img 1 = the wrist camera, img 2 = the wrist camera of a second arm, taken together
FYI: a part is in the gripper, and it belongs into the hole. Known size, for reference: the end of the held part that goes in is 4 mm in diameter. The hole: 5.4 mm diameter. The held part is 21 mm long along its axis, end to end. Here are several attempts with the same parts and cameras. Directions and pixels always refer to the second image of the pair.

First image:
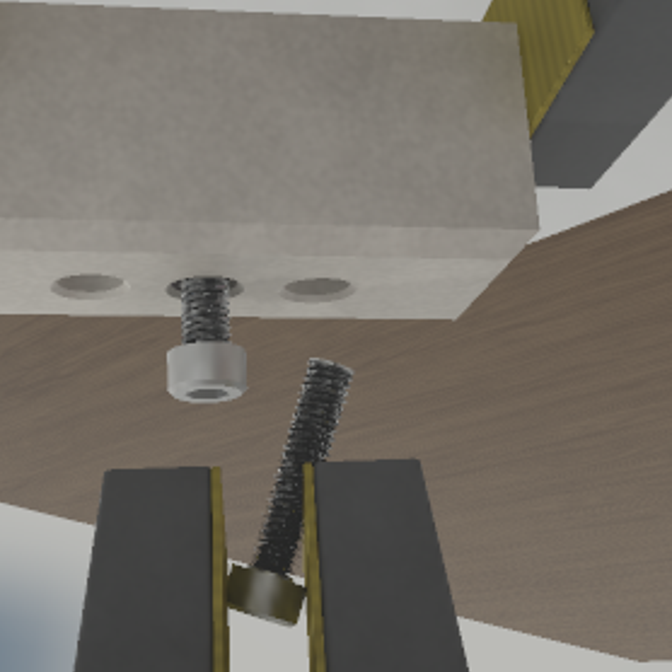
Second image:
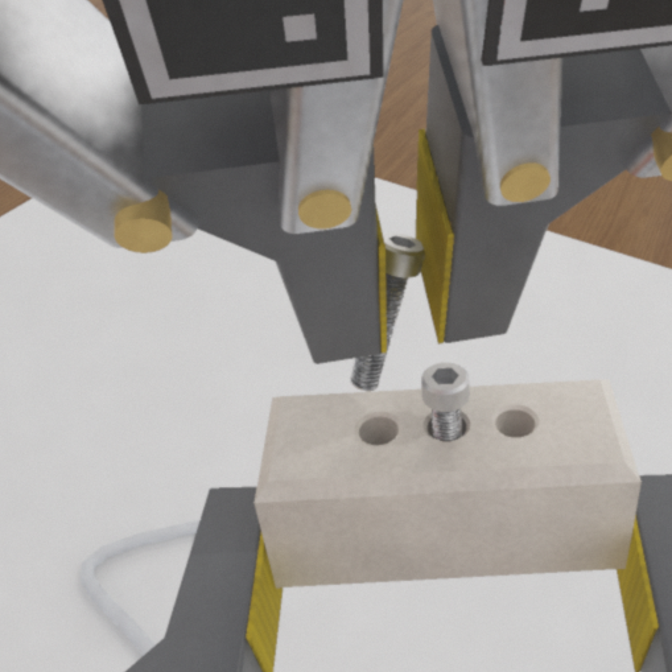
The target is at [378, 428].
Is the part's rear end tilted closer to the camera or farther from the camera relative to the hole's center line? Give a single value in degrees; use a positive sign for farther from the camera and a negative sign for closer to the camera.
8.6

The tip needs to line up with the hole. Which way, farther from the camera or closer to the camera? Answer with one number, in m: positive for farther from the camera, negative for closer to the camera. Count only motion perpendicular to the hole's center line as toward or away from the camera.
-0.0032

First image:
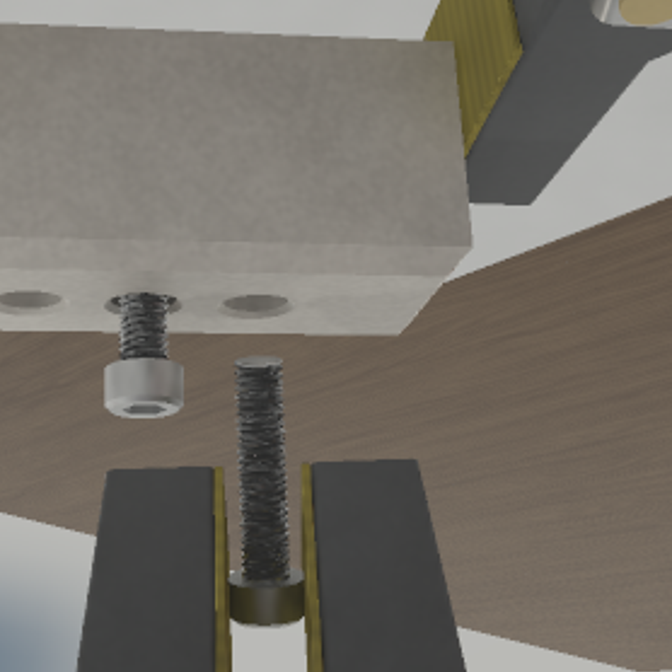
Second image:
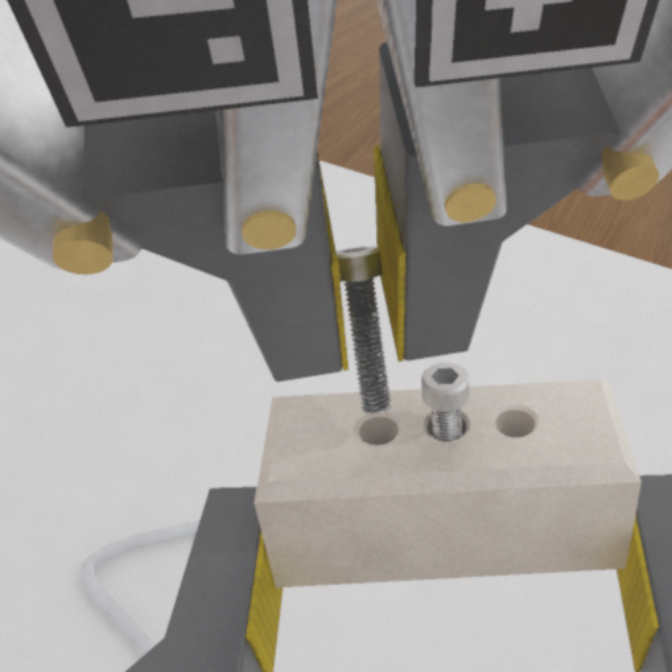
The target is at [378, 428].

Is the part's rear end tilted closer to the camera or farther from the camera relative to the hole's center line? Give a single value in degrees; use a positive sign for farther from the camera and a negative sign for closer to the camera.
24.4

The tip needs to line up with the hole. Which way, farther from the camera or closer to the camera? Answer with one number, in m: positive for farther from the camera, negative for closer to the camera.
0.0016

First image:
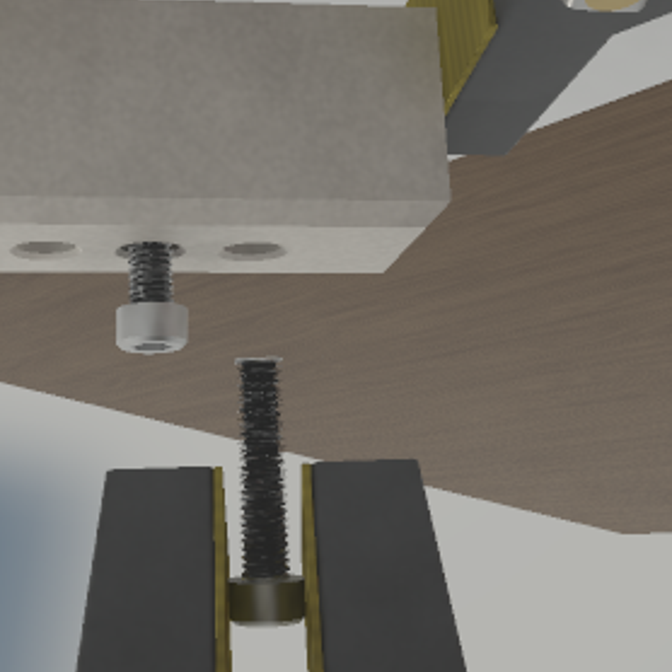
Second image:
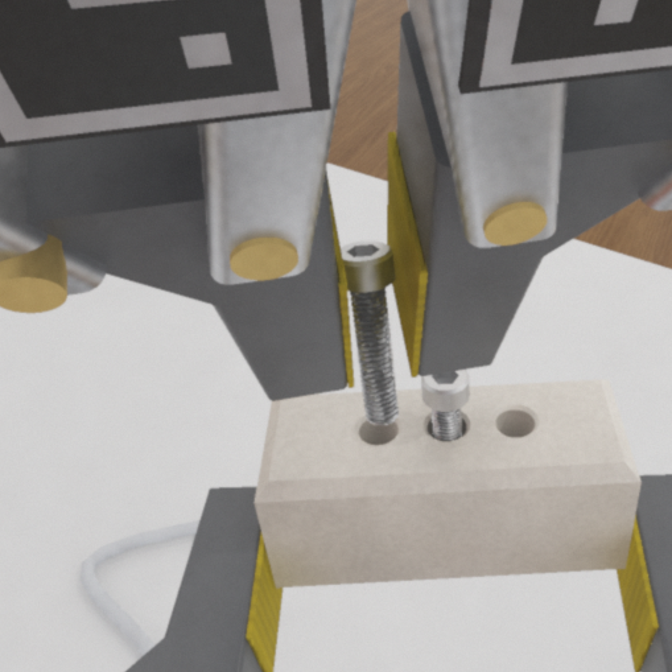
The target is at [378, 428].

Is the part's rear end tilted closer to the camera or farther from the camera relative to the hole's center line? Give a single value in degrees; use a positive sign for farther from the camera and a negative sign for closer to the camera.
9.9

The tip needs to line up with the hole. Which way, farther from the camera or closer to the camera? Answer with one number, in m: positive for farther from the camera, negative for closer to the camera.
0.0098

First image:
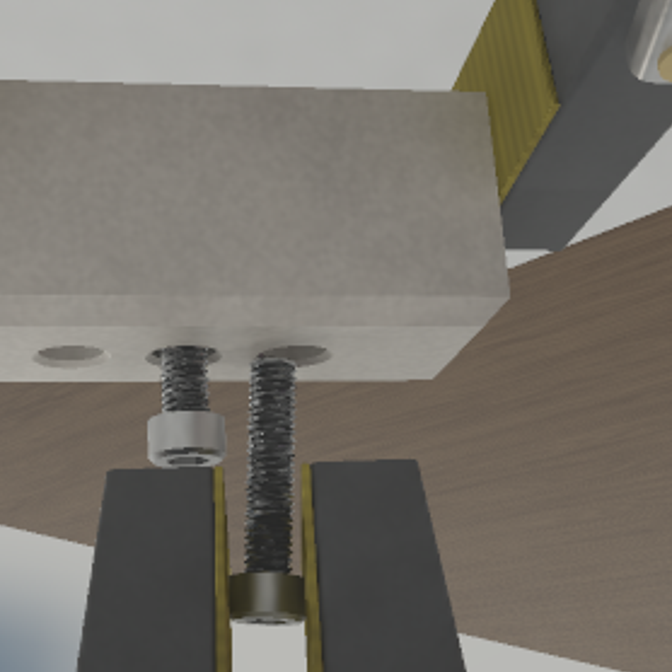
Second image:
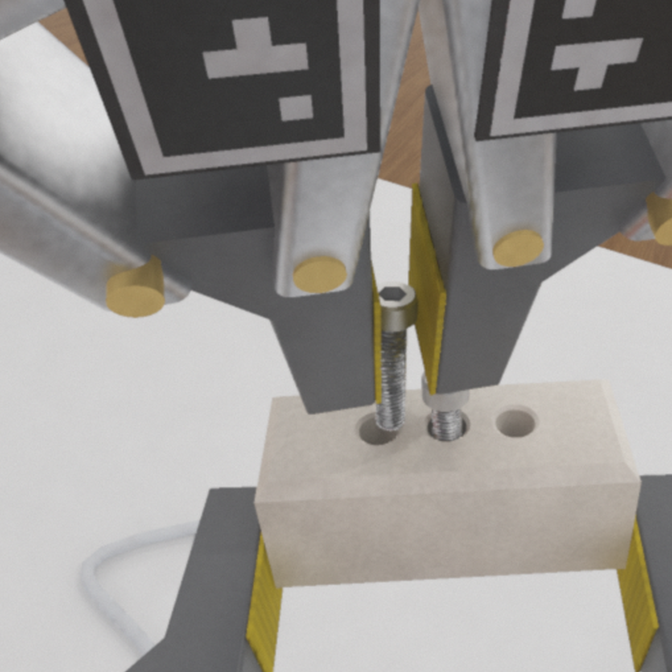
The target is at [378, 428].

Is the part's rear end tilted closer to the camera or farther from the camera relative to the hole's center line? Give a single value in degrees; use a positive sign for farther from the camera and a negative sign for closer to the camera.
0.6

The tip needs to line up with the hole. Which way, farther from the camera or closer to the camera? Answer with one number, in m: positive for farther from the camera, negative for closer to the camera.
-0.0007
